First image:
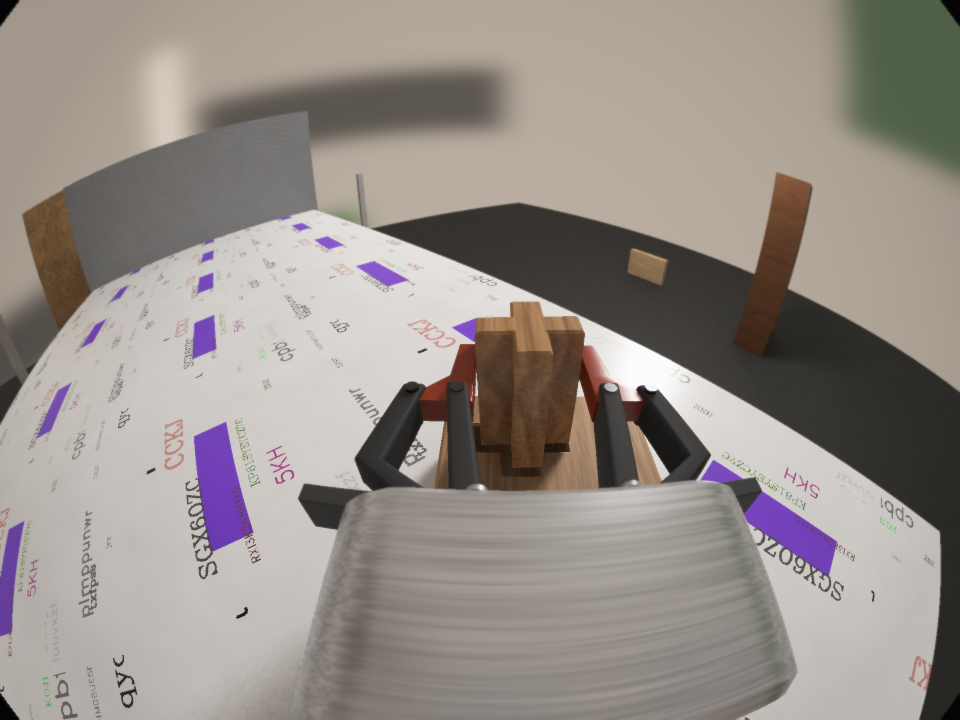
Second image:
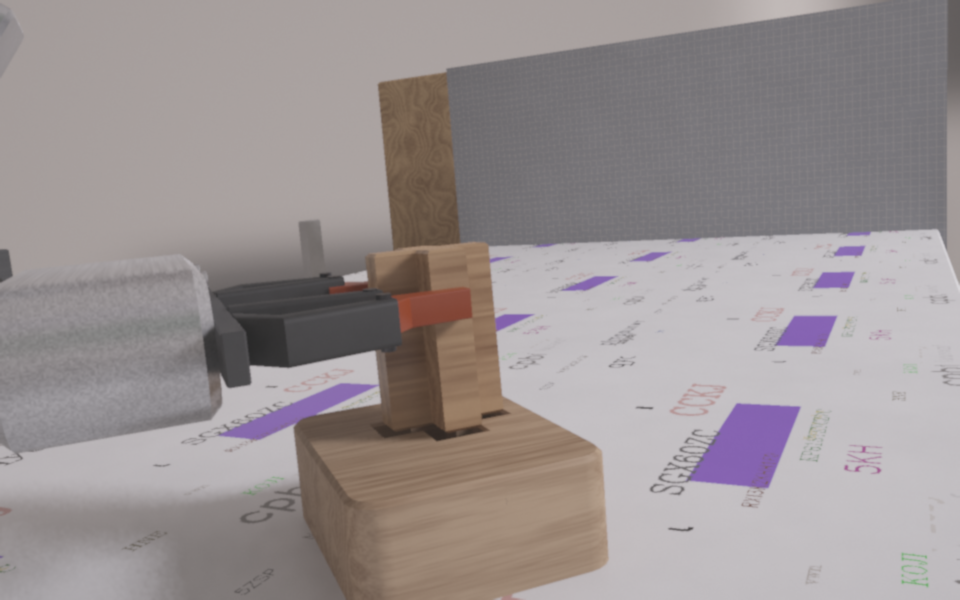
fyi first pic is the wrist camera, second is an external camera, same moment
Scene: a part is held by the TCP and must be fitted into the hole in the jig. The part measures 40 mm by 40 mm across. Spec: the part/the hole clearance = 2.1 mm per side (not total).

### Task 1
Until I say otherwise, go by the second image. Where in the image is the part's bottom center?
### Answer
(443, 418)
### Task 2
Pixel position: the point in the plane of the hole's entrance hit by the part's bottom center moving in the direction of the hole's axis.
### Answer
(444, 420)
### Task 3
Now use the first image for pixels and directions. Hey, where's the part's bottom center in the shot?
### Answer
(524, 435)
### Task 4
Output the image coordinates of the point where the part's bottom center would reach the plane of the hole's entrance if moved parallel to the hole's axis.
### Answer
(524, 436)
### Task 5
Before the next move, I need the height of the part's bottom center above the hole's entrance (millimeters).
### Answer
1
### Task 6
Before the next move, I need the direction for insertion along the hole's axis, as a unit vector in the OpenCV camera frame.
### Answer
[0.01, 0.83, 0.56]
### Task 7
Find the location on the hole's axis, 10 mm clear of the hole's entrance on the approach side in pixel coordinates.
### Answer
(520, 422)
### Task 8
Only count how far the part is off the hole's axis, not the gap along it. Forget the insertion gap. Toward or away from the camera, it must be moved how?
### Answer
Toward the camera
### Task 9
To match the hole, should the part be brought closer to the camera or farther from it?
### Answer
Closer
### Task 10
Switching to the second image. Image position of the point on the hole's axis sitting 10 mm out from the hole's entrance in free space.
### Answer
(437, 391)
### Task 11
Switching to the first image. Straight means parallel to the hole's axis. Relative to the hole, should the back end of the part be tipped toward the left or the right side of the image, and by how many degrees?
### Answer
Toward the right side, 2 degrees
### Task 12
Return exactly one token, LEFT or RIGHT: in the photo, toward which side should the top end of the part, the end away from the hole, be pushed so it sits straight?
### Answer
RIGHT
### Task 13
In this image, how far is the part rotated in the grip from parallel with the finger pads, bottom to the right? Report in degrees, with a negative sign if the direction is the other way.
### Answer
2
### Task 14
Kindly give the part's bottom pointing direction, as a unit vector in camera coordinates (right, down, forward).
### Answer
[0.04, 0.83, 0.56]
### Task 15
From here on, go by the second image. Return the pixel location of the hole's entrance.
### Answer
(440, 419)
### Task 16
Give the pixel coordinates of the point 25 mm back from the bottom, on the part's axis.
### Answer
(436, 347)
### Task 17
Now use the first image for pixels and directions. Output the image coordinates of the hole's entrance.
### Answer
(519, 437)
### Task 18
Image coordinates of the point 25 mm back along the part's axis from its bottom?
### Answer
(526, 394)
